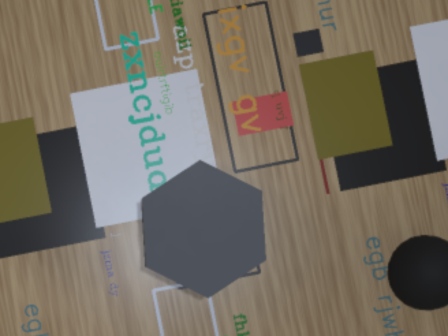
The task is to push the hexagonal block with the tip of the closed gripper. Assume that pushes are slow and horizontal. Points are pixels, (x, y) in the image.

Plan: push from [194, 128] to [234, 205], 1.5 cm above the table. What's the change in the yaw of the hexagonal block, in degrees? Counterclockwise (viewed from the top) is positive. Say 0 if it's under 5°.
-21
